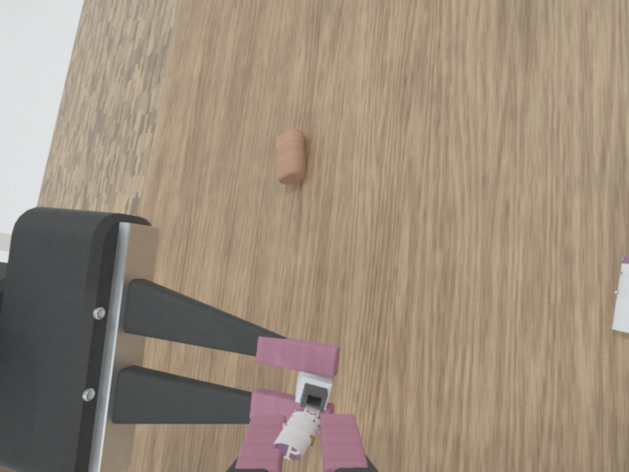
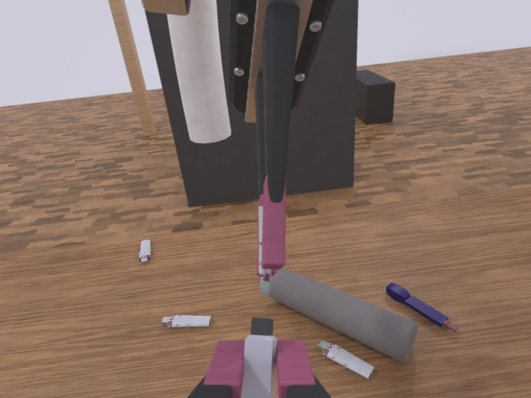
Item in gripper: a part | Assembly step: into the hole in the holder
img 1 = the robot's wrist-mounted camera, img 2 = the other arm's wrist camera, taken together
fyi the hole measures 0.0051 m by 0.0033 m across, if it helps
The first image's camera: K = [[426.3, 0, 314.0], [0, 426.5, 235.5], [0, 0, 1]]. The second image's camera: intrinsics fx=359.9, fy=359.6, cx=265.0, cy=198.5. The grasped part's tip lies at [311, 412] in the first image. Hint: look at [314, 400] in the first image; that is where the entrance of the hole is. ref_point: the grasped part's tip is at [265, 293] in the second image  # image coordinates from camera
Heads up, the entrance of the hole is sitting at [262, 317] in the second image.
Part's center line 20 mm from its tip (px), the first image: [297, 434]
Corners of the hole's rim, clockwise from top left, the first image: [308, 394], [322, 398], [319, 407], [305, 403]
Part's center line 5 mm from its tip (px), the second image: [265, 279]
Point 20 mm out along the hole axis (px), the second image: [265, 263]
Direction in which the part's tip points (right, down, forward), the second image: [0.02, 0.99, -0.11]
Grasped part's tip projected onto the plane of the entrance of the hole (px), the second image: [264, 318]
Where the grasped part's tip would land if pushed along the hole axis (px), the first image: [311, 401]
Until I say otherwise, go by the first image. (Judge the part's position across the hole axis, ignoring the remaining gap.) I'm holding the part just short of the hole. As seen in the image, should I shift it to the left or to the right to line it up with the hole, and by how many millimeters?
To the right, 0.8 mm
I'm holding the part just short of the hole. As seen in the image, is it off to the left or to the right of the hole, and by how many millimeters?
To the left, 0.8 mm
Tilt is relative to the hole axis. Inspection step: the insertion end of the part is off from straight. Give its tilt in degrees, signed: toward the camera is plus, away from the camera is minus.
-6°
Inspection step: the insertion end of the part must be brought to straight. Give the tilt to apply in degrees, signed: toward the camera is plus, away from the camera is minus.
6°
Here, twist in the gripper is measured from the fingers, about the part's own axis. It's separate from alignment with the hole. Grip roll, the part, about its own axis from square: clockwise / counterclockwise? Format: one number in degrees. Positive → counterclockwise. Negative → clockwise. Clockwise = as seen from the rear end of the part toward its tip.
-17
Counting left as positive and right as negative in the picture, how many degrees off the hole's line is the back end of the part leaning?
12°
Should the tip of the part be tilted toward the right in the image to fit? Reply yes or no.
no
